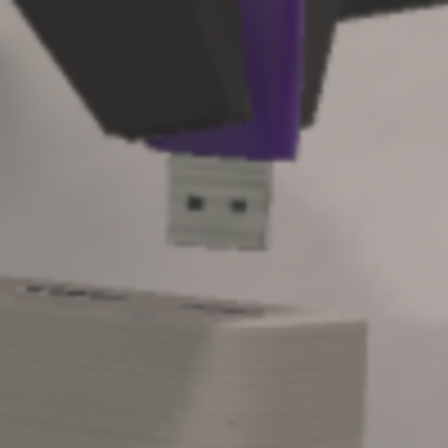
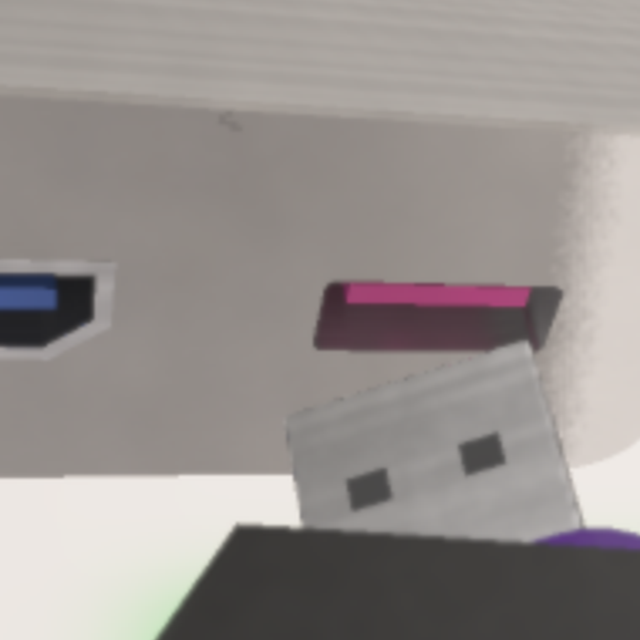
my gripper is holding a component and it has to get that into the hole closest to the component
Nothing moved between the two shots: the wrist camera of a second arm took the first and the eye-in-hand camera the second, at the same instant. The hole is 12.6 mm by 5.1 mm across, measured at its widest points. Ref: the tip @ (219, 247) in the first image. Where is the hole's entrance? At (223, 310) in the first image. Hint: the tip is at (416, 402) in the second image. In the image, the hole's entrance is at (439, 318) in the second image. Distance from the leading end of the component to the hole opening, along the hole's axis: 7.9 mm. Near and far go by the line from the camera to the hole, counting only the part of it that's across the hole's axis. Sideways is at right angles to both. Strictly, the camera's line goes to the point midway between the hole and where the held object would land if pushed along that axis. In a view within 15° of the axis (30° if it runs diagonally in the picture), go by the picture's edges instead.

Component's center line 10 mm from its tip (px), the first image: (221, 171)
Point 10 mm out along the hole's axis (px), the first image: (226, 233)
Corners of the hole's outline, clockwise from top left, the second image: (325, 280), (566, 287), (541, 353), (310, 350)
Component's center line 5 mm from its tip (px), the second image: (436, 486)
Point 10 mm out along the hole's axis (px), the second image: (476, 470)
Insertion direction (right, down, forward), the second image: [-0.23, -0.81, 0.53]
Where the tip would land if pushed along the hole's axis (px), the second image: (388, 281)
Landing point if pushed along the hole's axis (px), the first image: (217, 307)
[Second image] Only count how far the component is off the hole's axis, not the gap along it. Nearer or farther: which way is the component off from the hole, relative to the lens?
Nearer
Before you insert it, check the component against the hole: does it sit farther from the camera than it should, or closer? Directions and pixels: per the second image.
Closer
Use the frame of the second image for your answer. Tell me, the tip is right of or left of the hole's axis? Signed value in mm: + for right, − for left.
-2
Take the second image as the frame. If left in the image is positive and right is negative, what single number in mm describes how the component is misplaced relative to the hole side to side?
+2 mm
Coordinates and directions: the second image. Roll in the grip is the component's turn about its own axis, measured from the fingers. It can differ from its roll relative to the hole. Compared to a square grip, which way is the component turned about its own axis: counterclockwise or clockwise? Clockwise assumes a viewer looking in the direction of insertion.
Counterclockwise
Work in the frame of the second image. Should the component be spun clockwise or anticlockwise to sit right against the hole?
clockwise
